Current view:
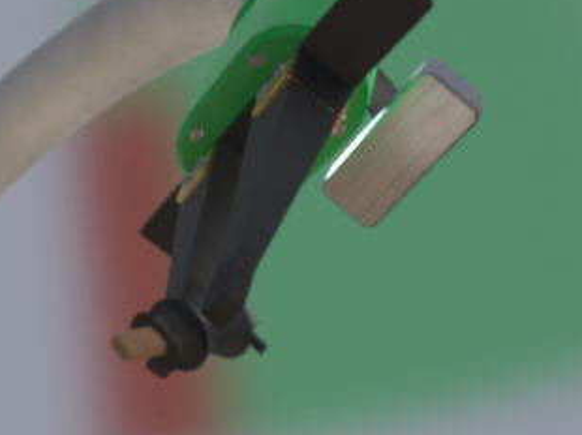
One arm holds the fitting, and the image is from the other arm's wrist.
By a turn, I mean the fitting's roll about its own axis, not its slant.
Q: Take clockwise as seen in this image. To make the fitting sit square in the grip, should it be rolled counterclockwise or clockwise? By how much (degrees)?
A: 12° clockwise
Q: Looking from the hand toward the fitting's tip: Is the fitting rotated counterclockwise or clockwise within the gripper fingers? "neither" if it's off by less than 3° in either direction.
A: clockwise
